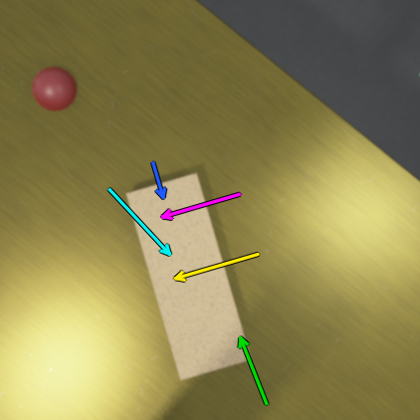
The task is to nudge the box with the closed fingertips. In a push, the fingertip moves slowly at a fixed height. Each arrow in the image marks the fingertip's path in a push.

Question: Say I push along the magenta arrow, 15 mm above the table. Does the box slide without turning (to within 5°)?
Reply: No.
